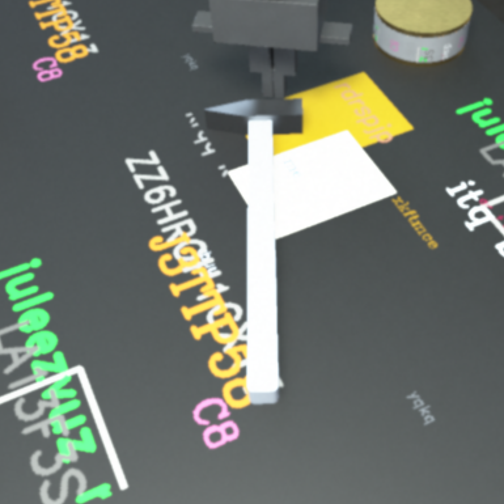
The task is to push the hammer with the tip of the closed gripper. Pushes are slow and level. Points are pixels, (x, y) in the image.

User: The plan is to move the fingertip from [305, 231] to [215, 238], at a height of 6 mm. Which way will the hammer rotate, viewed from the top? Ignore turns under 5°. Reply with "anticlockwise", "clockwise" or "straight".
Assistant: clockwise
